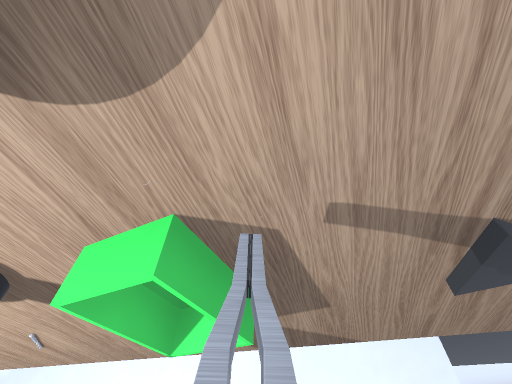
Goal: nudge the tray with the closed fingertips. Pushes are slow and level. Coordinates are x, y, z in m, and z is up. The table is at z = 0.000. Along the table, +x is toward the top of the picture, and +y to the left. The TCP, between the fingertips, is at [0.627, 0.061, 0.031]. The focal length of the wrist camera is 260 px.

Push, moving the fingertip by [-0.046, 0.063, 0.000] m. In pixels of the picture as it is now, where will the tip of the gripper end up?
[153, 286]

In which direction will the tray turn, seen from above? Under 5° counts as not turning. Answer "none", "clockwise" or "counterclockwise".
counterclockwise

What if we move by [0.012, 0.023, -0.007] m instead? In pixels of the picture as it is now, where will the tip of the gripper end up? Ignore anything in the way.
[204, 218]

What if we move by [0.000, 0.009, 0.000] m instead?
[232, 243]

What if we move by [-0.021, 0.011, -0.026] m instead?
[234, 230]

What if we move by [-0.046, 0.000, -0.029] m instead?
[252, 249]

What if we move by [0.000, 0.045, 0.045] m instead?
[132, 336]

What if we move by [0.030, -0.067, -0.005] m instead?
[397, 196]
